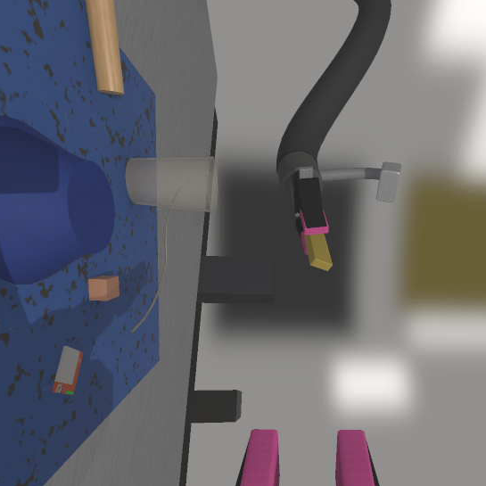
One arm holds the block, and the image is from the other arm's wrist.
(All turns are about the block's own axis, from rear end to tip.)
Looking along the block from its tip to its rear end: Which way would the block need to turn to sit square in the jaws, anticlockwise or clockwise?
Anticlockwise
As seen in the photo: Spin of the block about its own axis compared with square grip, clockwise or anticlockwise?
Clockwise
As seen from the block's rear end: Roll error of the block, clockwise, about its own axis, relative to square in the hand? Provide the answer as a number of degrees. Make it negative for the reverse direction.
-31
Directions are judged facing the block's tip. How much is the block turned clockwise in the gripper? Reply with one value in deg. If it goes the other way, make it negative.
31
